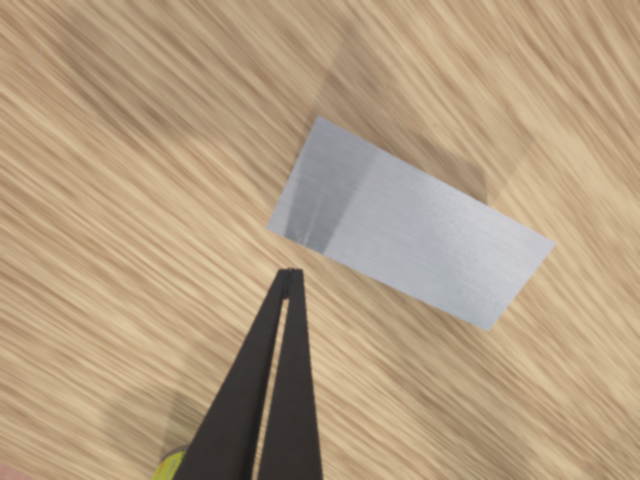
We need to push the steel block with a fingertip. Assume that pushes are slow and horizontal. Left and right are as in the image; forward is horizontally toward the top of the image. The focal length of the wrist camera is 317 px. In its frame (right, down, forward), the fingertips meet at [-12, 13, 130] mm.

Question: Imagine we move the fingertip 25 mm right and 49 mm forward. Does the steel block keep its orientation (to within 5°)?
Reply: No

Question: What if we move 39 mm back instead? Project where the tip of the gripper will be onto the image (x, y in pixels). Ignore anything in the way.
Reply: [293, 352]

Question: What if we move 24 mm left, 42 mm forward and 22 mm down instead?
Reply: [236, 161]

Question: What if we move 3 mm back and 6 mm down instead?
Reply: [291, 272]

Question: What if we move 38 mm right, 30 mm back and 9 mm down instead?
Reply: [376, 321]

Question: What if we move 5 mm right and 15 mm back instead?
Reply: [303, 305]

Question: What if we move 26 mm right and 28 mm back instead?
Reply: [351, 330]
